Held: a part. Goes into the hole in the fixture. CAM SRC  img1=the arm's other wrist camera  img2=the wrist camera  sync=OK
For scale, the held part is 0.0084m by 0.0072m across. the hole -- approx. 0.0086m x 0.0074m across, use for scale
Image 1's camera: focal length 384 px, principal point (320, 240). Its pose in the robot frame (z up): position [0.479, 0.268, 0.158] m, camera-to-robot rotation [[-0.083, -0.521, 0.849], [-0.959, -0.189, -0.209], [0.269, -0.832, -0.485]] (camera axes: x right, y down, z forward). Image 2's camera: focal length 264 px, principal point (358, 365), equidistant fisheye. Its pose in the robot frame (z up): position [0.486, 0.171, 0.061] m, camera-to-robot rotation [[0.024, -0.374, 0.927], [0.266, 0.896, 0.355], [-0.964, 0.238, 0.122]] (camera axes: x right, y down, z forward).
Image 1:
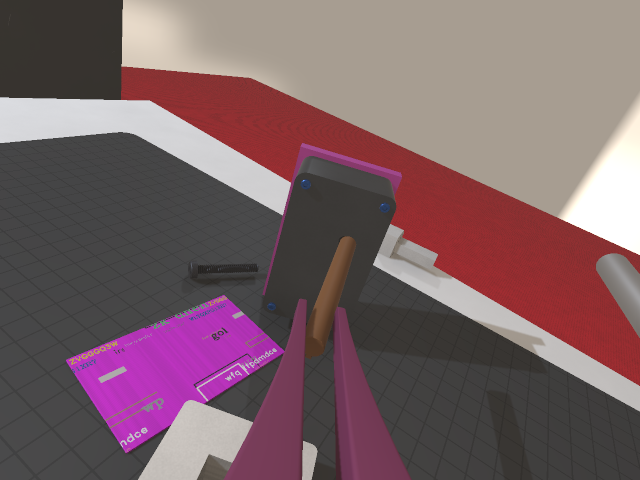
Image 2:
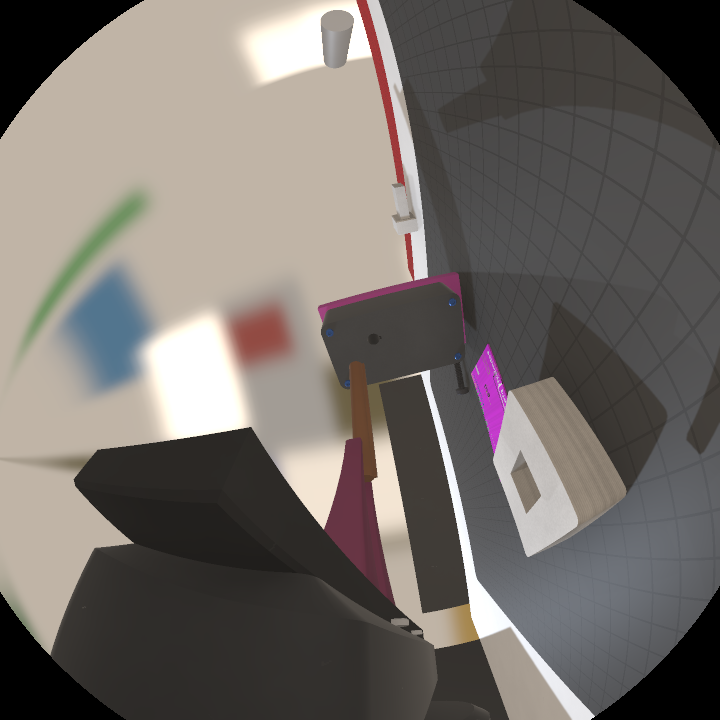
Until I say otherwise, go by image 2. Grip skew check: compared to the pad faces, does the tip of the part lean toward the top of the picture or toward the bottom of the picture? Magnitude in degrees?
Up, 13°
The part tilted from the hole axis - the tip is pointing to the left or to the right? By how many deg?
Left, 1°
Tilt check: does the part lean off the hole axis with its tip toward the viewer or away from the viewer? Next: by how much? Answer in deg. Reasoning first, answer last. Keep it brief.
Tip at (355, 366)
50 mm back along its center line: (362, 444)
If it were straight, that would be at (357, 434)
The difference has a component of 11.7 px away from the viewer
At about 1.68 px/mm, that's 11.7 / 1.68 = 7.0 mm
Its tail end leans asin(7.0 / 50) = 8° that way, so its tip points toward the viewer
Answer: Toward, 8°
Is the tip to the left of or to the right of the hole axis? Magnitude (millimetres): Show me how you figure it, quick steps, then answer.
Tip at (355, 366), hole at (373, 339)
Gap along the axis ≈ 22.7 mm
Pushed straight in, it lands at (355, 346)
Its miss has a component of 19.0 px to the left
Scale that way ≈ 1.64 px/mm
Offset = 19.0 / 1.64 = 11.6 mm
Answer: Left, 11.6 mm
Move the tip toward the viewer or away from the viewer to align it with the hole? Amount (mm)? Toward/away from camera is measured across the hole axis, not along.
Toward, 3.9 mm
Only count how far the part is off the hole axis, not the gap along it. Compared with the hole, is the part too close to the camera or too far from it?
Too far
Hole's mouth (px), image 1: (345, 242)
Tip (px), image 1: (348, 243)
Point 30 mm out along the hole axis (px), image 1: (343, 276)
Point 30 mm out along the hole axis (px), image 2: (377, 365)
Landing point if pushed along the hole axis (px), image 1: (349, 220)
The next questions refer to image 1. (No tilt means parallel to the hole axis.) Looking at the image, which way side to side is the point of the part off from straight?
Right
